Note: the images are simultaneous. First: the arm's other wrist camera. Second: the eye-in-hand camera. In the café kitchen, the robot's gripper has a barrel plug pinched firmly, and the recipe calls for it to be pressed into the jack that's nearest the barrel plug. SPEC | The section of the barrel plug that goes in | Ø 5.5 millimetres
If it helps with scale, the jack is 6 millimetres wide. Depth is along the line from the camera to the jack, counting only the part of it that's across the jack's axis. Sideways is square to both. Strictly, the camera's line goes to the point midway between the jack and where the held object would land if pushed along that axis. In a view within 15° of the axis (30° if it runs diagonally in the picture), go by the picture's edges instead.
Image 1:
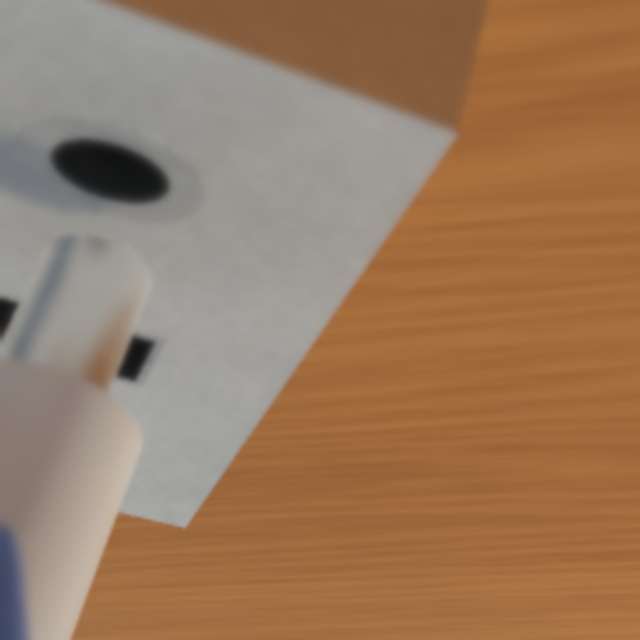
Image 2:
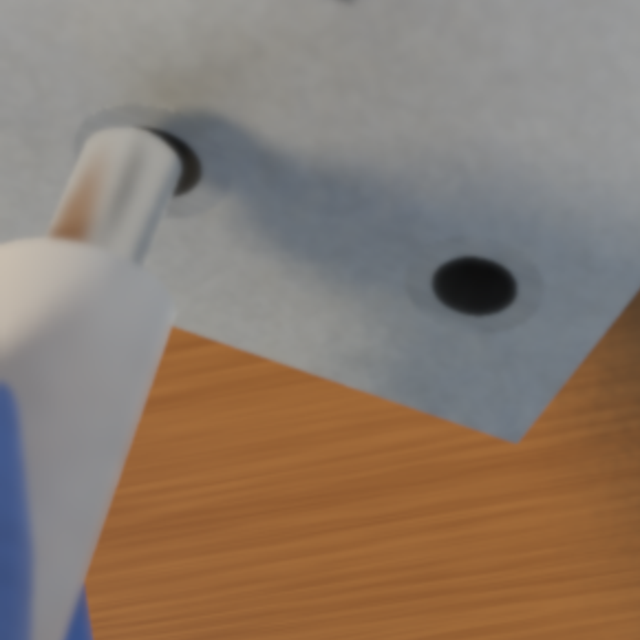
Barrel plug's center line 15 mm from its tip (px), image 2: (54, 354)
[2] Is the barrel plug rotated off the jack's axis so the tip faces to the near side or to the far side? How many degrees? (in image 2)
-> Near side, 9°
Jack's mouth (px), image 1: (111, 171)
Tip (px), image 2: (137, 148)
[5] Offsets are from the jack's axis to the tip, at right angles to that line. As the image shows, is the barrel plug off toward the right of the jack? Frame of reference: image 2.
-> No
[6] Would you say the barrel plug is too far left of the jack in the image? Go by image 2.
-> Yes
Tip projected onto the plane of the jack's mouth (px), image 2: (153, 116)
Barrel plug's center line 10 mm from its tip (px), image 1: (39, 404)
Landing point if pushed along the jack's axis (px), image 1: (120, 210)
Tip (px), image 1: (103, 257)
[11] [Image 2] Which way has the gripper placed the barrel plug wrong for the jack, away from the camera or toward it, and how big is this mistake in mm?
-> Toward the camera, 3.7 mm.
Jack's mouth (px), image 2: (153, 162)
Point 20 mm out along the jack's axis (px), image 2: (42, 400)
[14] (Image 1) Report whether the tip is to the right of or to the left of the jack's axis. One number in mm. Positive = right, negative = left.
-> 1.1
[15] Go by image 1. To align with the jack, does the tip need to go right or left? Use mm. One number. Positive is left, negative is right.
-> 1.1
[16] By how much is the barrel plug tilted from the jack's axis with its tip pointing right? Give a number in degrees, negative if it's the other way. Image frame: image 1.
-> 3
